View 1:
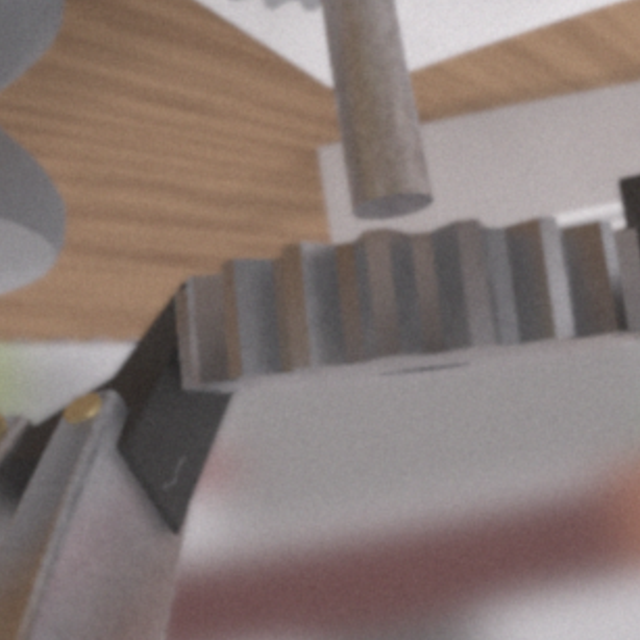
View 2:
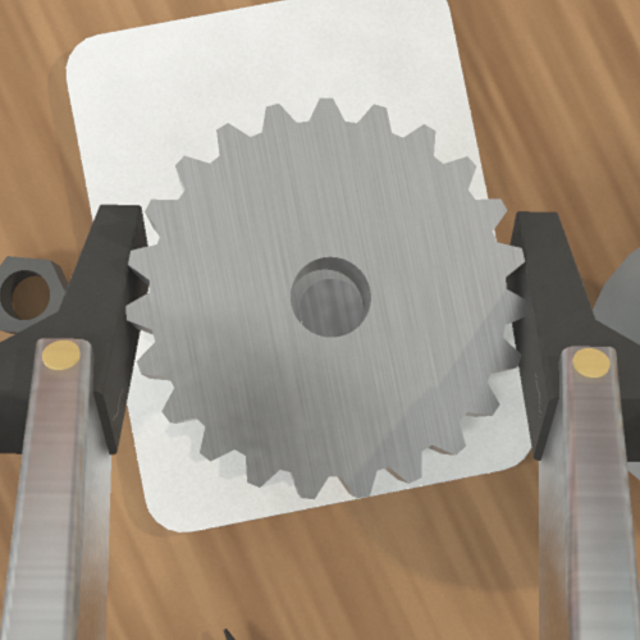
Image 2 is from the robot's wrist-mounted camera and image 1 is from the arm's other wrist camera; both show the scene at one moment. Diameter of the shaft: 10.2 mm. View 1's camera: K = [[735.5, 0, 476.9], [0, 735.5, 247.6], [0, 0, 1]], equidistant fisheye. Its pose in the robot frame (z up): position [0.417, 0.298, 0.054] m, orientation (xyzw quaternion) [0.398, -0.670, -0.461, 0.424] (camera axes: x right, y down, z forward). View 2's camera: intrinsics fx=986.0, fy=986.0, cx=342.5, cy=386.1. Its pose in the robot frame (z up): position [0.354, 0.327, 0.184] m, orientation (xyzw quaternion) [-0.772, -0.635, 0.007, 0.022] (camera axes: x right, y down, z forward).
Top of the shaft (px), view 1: (393, 206)
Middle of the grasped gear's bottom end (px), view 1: (413, 281)
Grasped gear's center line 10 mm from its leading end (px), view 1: (423, 364)
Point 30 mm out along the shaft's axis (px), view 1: (440, 449)
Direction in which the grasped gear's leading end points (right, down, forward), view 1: [-0.13, -0.97, 0.20]
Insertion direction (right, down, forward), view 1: [-0.20, -0.96, 0.21]
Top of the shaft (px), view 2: (331, 310)
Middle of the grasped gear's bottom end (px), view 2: (325, 306)
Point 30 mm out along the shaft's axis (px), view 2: (332, 282)
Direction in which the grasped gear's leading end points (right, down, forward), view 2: [-0.09, 0.05, 0.99]
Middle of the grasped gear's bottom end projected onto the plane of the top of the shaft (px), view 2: (325, 314)
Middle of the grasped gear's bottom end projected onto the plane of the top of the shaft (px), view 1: (398, 204)
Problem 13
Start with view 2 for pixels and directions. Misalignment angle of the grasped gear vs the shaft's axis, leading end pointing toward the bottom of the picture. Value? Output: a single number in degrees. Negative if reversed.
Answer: 0
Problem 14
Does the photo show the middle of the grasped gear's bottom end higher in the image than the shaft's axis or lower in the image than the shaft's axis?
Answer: Lower
